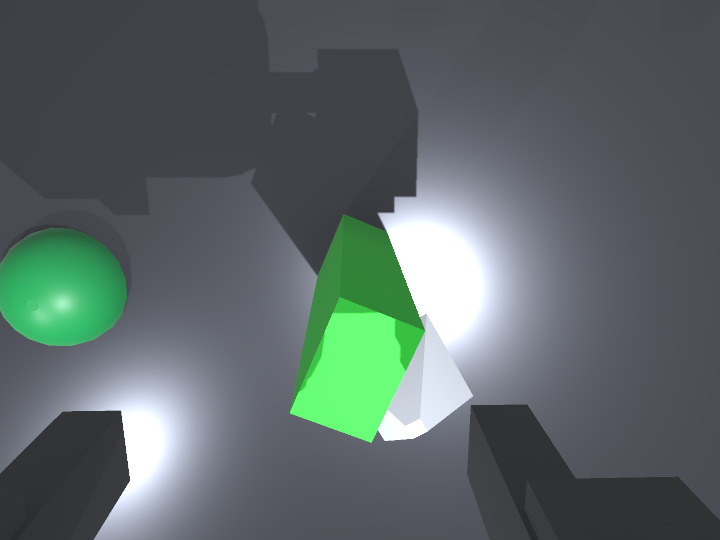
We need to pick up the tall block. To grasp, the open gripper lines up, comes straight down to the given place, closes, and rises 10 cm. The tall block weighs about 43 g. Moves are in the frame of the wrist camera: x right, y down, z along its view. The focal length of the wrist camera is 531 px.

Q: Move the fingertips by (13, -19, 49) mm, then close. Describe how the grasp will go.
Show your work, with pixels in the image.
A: Open fingertips: (249, 320) and (478, 317)
Their height above the table: 53 mm
Way in: clear.
The fingers overlap it by 48 mm from their tips.
Width at the pads: 23 mm
Once gripped, the pads press on it head-on.
Weight: about 43 g
Center of mass: (353, 294), 8 mm horizontally from the middle of where it's gripped
The pads can hold that.
Answer: It's held firmly, and lifts cleanly.
